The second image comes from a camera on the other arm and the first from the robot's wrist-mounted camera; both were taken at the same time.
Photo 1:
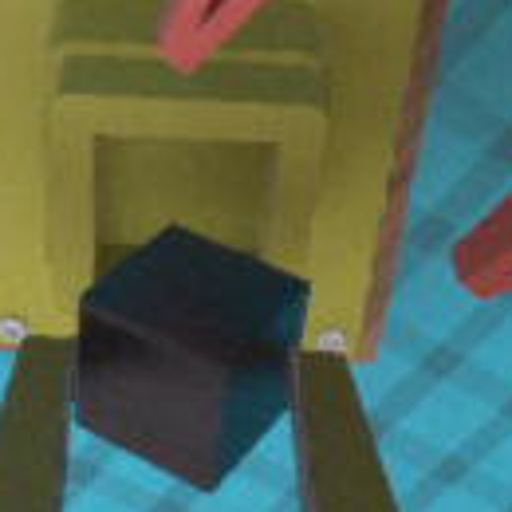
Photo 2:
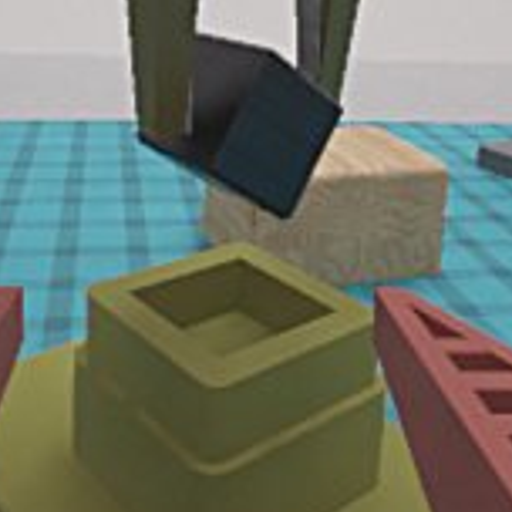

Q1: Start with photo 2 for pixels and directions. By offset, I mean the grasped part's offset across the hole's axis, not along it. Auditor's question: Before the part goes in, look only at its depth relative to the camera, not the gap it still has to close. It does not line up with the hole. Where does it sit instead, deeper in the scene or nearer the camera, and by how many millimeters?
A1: Nearer the camera, 4.9 mm
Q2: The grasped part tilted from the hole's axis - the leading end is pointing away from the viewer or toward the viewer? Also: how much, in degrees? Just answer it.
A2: 22.4° toward
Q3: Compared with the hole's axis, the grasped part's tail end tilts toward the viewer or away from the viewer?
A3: away
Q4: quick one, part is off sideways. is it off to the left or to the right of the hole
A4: to the left
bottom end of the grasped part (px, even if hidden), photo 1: (235, 312)
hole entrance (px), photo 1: (182, 217)
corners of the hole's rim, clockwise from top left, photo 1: (93, 134), (280, 142), (262, 292), (91, 285)
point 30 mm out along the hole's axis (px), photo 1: (183, 349)
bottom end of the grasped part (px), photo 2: (209, 180)
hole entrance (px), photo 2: (231, 301)
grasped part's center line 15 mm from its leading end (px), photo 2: (251, 100)
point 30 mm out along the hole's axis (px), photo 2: (239, 133)
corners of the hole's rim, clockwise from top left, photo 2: (127, 291), (240, 257), (337, 311), (219, 358)
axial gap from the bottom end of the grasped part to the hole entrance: 23.2 mm
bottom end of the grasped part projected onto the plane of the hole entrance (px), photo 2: (203, 313)
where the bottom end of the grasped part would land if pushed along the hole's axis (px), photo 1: (228, 214)
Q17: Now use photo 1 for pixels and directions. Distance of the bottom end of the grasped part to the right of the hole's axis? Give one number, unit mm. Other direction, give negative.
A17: 6.7
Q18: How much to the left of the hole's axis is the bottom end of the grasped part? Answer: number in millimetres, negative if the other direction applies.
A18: -6.7
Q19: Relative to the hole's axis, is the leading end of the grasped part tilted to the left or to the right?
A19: right
